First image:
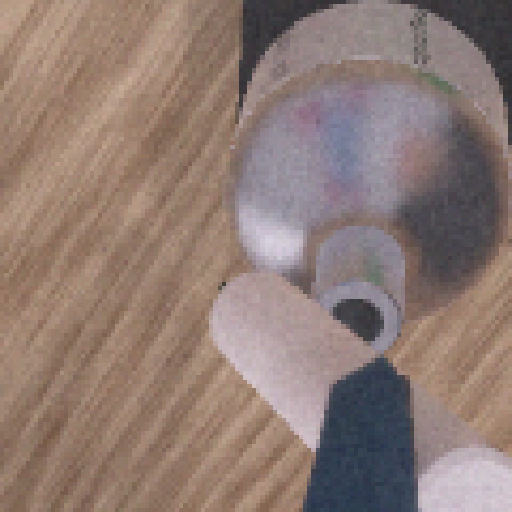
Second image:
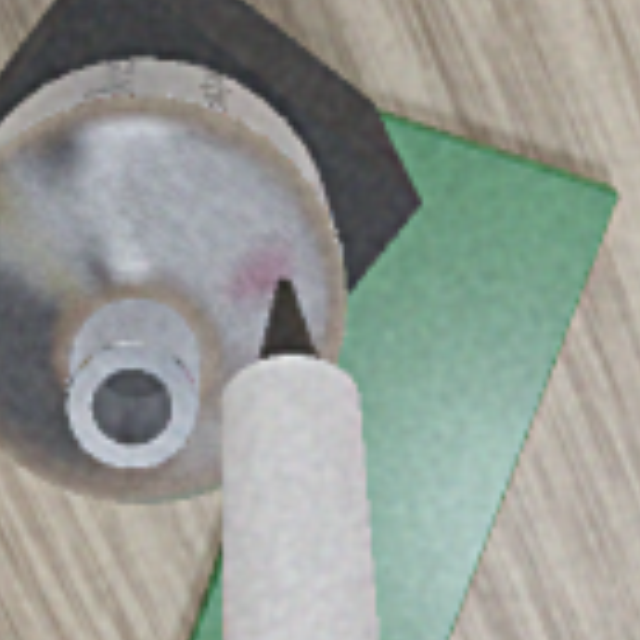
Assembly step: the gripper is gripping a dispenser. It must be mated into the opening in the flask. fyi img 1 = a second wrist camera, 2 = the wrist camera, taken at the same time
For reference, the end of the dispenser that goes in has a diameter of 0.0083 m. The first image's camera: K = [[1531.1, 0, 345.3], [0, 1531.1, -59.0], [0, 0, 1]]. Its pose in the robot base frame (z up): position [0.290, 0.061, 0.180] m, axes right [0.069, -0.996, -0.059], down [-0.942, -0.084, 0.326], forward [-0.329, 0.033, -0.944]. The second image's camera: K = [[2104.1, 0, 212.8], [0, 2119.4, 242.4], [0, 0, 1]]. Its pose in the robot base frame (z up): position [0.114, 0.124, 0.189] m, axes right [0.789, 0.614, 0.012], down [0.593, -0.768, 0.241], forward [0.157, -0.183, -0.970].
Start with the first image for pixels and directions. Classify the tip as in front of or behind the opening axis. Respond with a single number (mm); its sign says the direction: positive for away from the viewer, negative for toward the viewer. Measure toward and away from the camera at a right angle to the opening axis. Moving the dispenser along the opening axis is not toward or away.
-2.5
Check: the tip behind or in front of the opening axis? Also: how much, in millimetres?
In front, 2.5 mm
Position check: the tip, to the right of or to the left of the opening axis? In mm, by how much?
Left, 21.4 mm
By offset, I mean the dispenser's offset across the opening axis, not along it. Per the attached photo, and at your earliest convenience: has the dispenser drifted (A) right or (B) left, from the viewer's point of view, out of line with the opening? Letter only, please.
B
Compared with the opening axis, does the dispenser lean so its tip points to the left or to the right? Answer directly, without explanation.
Left
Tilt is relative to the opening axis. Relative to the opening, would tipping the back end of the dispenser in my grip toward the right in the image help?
No
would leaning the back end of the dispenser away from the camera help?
yes
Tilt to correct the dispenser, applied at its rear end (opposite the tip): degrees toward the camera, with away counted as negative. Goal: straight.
-20.4°
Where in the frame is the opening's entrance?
[355, 322]
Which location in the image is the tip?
[223, 287]
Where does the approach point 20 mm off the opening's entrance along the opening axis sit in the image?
[348, 399]
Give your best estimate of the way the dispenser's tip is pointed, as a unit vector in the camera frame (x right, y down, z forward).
[-0.35, -0.04, 0.94]
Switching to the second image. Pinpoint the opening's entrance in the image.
[132, 407]
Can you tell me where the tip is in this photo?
[284, 282]
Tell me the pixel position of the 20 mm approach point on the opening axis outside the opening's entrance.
[126, 471]
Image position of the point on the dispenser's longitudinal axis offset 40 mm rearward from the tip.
[298, 583]
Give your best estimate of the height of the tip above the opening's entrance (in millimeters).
0.5 mm
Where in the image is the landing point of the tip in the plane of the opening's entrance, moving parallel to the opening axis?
[284, 281]
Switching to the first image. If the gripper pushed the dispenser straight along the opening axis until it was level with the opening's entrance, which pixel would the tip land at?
[224, 285]
